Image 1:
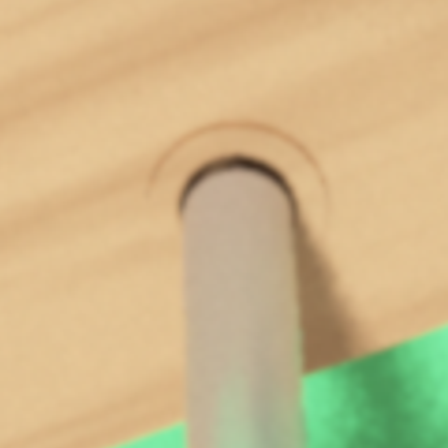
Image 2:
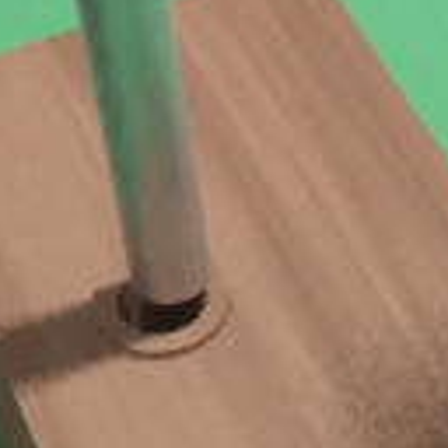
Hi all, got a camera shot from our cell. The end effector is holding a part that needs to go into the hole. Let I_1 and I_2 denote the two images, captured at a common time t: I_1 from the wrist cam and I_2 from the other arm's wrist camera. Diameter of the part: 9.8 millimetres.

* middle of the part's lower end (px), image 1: (236, 218)
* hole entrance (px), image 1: (237, 209)
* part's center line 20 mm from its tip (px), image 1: (242, 342)
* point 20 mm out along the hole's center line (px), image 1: (238, 322)
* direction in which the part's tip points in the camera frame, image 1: [-0.02, -0.65, 0.76]
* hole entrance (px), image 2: (160, 298)
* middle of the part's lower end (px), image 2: (171, 271)
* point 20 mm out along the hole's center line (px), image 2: (146, 182)
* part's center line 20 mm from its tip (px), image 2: (150, 155)
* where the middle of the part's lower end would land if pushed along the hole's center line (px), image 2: (174, 297)
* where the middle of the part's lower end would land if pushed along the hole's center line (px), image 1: (236, 193)
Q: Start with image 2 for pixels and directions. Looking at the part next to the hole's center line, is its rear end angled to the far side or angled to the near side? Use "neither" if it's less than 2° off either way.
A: neither
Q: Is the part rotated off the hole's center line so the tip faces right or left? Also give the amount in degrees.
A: 2° right
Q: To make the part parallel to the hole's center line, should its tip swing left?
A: yes
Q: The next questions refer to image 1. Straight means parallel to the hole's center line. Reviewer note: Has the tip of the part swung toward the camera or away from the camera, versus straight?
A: The tip has swung 2° toward the camera.
